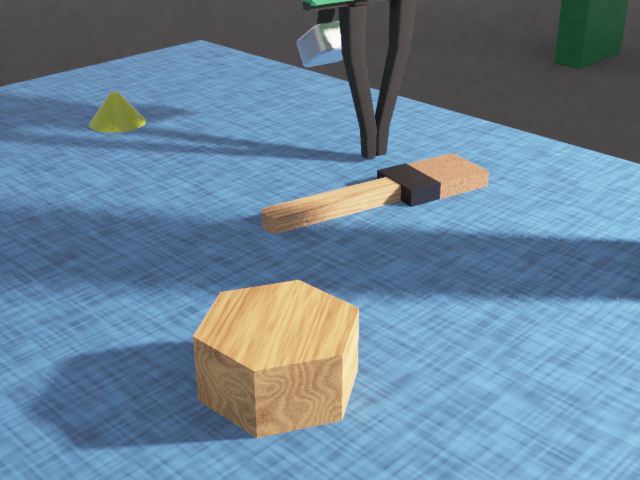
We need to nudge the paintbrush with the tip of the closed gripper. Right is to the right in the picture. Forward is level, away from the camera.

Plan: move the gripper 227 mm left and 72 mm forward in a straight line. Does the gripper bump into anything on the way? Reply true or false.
true
